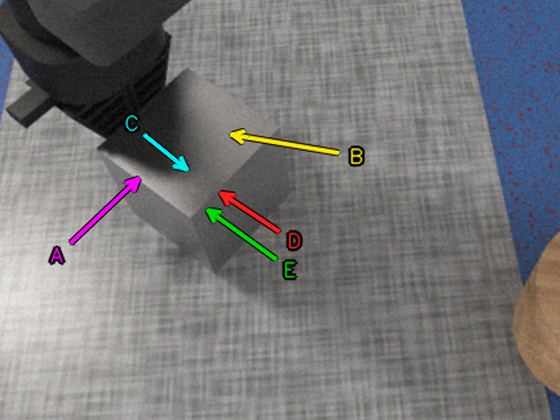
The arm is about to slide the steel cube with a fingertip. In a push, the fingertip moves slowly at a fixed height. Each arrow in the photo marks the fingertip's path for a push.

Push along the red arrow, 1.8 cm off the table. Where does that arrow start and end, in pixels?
From (278, 231) to (221, 193)

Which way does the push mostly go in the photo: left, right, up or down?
left

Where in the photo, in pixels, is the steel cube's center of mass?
(200, 172)

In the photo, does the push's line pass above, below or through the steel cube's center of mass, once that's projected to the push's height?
Through it

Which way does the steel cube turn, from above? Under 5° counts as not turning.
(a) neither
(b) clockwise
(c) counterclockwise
a
